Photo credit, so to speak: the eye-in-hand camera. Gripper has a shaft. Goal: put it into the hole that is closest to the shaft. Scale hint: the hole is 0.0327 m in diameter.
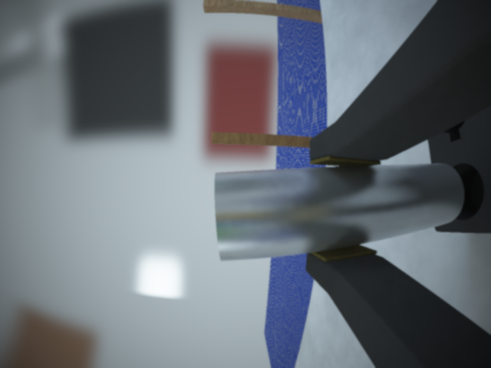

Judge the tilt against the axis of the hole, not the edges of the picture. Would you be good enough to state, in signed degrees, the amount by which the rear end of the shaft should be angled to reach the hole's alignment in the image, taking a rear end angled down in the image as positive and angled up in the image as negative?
-5°
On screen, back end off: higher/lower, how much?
Lower, 5°
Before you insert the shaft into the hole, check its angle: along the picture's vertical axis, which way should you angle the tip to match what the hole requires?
Down
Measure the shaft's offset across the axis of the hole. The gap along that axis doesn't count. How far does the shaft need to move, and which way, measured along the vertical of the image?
1.2 mm toward the top
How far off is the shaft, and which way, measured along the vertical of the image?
1.2 mm toward the bottom
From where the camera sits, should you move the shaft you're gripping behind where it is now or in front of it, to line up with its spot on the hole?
Behind
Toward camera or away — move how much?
1.3 mm away from the camera.
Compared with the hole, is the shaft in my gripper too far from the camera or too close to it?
It's too close to the camera.
